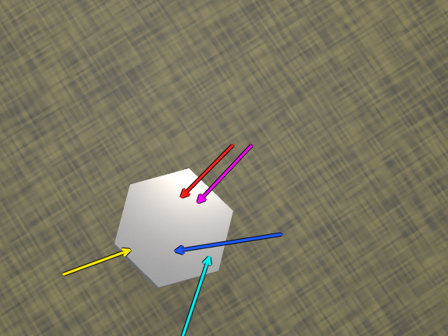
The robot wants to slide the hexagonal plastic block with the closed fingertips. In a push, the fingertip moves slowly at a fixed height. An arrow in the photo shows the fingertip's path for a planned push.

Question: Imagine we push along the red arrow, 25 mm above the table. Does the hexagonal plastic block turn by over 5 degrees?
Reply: Yes
